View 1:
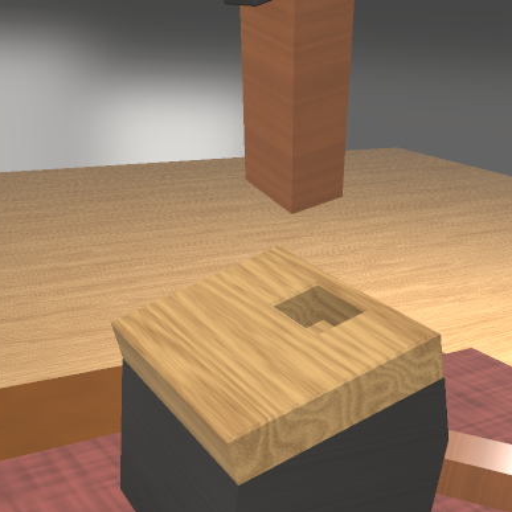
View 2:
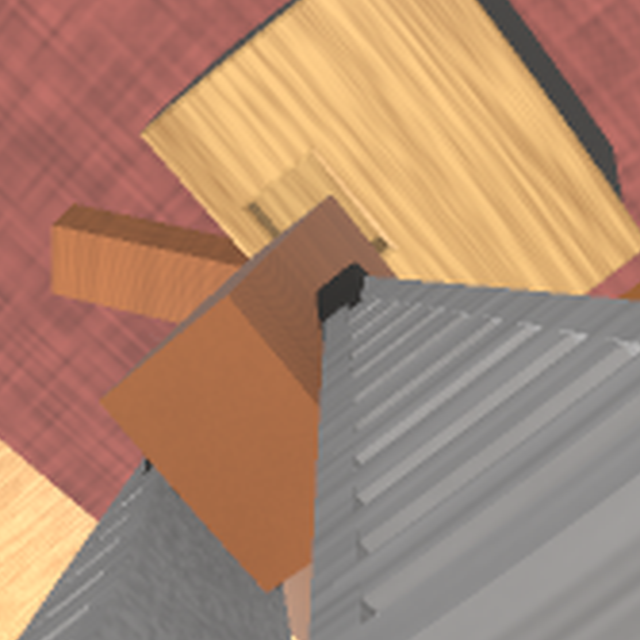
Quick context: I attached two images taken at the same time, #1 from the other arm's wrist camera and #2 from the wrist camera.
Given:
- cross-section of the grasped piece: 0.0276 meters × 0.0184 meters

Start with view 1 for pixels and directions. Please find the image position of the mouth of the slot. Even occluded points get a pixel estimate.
[317, 306]
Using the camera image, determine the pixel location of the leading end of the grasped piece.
[292, 188]
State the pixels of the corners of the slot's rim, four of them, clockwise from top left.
[272, 303], [317, 282], [364, 309], [316, 333]
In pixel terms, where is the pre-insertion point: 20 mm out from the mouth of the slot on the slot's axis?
[308, 255]
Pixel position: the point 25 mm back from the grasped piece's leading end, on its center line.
[293, 110]
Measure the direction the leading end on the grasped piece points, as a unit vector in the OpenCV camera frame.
[0.09, 0.73, 0.67]
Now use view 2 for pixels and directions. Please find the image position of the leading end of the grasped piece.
[339, 282]
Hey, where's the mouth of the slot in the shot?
[319, 227]
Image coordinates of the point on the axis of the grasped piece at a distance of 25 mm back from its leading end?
[322, 313]
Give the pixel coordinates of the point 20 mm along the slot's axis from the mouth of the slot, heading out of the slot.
[324, 249]
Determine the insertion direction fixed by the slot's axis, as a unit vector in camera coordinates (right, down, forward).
[-0.12, -0.38, 0.92]
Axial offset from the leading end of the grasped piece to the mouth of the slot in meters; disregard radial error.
0.0441 m
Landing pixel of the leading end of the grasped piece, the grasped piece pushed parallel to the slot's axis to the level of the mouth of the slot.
[325, 227]
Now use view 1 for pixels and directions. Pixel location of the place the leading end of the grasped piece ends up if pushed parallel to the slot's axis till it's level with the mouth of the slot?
[313, 306]
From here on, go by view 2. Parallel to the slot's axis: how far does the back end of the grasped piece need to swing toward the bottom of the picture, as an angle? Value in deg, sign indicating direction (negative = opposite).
5
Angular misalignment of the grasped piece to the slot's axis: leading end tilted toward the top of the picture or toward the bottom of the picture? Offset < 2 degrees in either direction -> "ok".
down
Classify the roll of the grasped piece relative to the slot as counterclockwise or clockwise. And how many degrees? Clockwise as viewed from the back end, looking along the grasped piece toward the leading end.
0 degrees
